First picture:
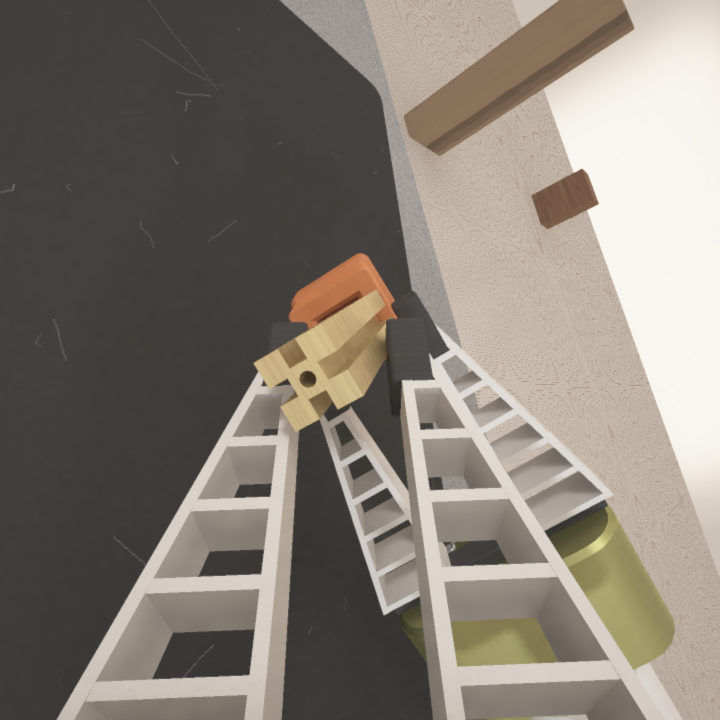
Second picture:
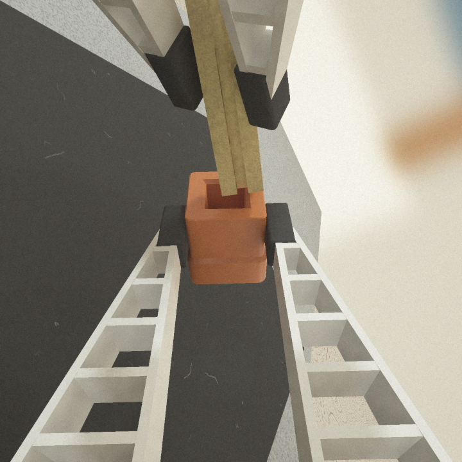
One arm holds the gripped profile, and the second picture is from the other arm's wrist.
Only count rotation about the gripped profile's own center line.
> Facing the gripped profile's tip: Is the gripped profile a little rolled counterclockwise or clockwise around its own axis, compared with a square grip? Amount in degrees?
Clockwise, 28.8 degrees

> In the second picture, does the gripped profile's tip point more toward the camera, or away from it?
Away
